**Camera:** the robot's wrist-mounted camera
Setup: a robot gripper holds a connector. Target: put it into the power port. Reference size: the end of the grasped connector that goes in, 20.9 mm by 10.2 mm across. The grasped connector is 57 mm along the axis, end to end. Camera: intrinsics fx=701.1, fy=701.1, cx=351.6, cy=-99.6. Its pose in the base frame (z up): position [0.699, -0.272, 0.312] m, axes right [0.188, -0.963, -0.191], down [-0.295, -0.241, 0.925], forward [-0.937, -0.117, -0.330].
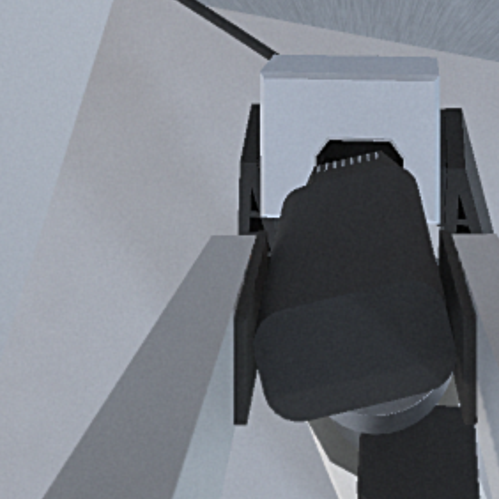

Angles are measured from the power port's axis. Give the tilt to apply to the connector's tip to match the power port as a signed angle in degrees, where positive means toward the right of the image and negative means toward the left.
+5°
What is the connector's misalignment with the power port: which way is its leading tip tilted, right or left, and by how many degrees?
Left, 5 degrees
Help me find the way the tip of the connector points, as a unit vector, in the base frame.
[-0.94, -0.12, -0.32]
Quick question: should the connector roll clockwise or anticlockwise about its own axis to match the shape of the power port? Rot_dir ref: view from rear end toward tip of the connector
Clockwise
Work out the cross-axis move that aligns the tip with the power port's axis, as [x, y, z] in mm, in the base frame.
[-1.2, -0.7, 3.5]
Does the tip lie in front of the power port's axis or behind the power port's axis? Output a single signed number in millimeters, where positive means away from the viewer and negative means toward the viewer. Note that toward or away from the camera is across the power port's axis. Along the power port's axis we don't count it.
-3.7
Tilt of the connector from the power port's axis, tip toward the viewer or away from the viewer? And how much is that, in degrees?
Away, 2 deg
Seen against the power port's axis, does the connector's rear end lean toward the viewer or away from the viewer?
Toward
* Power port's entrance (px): (359, 162)
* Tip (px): (352, 181)
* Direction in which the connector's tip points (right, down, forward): [0.00, 0.01, 1.00]
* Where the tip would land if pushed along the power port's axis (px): (360, 146)
